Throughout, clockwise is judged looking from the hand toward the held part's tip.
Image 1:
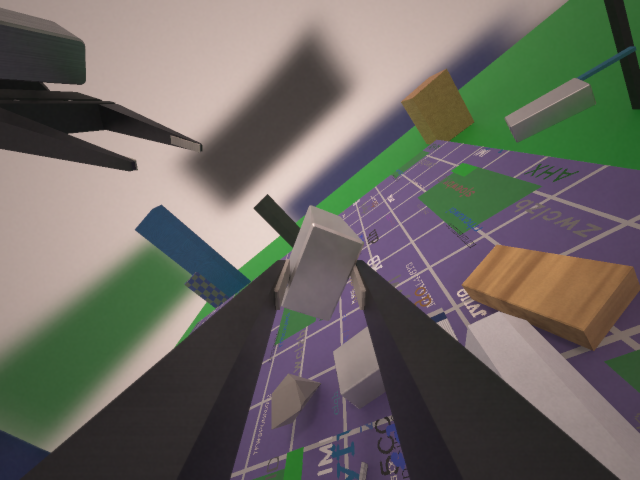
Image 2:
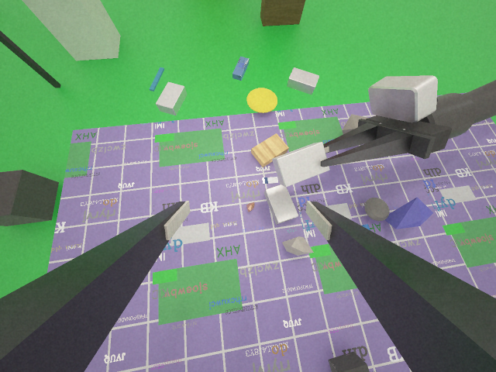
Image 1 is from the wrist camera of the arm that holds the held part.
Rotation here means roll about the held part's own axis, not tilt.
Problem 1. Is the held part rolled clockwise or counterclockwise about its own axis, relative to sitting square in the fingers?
clockwise
